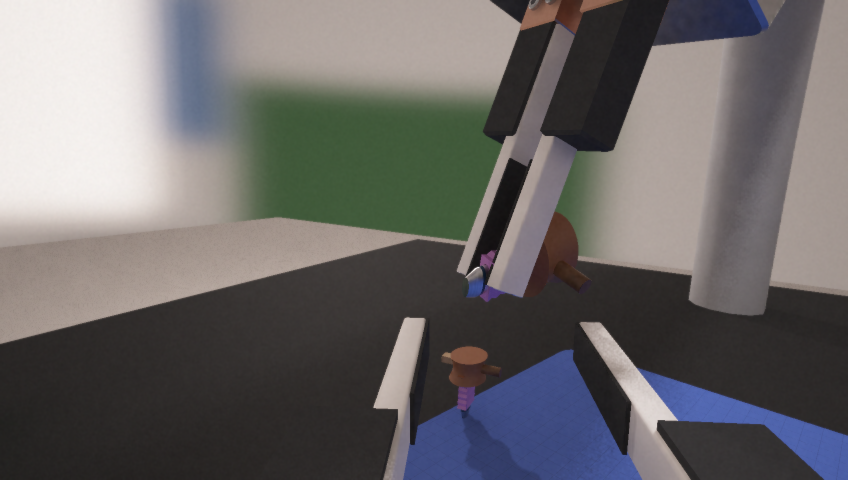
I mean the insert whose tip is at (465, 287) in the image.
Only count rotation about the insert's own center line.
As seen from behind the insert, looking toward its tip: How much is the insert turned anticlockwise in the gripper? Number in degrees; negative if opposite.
22
